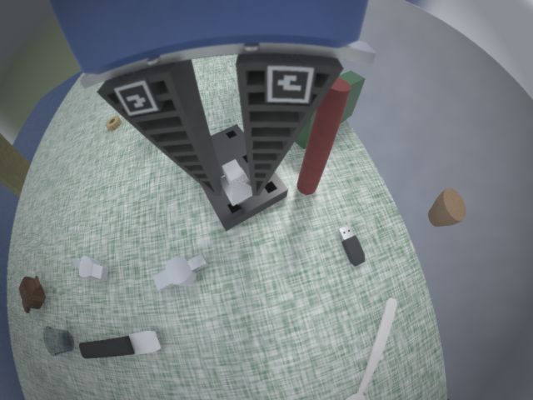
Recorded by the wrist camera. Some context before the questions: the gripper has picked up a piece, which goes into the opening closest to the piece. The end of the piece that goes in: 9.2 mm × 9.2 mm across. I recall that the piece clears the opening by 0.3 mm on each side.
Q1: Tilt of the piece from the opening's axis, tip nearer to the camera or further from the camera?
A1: further
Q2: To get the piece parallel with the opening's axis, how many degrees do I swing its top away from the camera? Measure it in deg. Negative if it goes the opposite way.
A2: 7
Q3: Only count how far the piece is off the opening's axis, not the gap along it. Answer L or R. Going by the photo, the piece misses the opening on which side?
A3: R
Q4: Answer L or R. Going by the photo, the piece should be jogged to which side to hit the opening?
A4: L
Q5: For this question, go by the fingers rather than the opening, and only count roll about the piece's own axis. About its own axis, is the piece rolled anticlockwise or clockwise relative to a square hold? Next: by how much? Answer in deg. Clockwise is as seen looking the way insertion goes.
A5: anticlockwise, 30 deg
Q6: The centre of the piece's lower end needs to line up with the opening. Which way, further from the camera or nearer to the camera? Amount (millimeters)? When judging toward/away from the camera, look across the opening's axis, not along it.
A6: nearer, 2 mm
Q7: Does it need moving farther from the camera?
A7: No.
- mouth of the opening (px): [234, 206]
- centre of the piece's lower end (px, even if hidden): [240, 198]
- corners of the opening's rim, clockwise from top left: [227, 205], [236, 199], [242, 208], [232, 213]
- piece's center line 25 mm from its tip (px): [237, 186]
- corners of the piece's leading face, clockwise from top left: [233, 196], [242, 191], [247, 199], [238, 204]
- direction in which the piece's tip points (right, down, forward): [-0.02, 0.34, 0.94]
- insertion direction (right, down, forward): [0.00, 0.44, 0.90]
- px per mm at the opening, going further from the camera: 1.0
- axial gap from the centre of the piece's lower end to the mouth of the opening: 9 mm
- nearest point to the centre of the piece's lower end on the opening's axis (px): [232, 202]
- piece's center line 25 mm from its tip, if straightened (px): [236, 182]
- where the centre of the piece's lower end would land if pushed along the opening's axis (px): [241, 202]
